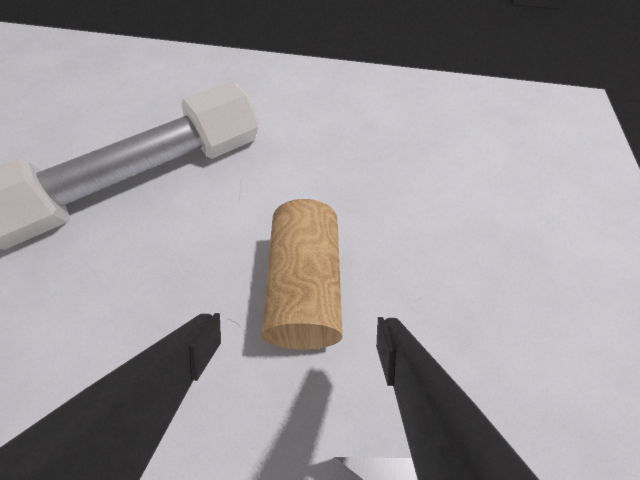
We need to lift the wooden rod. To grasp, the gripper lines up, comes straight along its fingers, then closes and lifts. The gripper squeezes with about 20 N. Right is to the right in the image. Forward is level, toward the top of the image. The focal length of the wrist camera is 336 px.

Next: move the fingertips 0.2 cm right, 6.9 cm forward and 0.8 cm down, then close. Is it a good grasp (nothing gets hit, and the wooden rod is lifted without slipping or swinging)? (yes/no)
no
